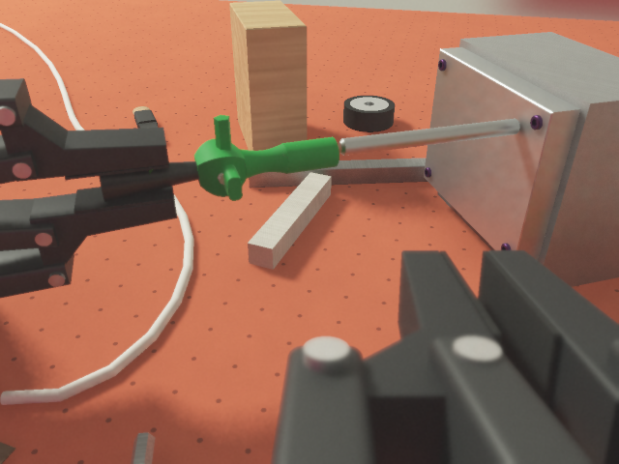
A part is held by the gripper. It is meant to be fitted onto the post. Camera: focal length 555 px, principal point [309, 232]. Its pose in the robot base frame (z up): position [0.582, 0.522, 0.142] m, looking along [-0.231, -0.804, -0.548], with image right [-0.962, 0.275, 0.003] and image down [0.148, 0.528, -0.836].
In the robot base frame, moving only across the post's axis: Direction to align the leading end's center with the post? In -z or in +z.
+z
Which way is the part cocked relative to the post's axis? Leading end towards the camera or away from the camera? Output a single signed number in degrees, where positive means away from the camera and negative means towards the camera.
+2.1
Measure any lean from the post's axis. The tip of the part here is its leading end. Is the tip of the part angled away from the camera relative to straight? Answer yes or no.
yes
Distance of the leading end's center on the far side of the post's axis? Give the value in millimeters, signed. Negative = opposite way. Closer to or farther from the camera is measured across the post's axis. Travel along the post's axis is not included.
+1.0
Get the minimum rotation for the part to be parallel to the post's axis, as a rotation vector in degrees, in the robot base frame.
[0, 0, -2]
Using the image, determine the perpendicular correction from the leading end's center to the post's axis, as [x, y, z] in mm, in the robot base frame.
[0.0, 0.4, 1.6]
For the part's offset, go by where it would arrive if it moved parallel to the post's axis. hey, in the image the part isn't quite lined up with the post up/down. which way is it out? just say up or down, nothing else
down
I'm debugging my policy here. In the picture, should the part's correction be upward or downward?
Upward
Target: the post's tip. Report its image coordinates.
[340, 147]
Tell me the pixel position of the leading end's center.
[334, 151]
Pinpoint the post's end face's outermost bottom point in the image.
[340, 152]
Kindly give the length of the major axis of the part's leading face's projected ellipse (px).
30 px
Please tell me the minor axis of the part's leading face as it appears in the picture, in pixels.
10 px
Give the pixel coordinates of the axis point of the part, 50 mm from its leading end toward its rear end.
[181, 172]
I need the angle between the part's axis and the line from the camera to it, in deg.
70.9 degrees
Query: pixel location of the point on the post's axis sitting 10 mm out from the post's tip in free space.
[310, 150]
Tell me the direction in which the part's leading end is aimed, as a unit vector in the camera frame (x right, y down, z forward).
[0.95, -0.17, 0.26]
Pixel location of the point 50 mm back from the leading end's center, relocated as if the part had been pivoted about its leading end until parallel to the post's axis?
[181, 170]
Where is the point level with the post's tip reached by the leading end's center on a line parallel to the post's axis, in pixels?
[339, 151]
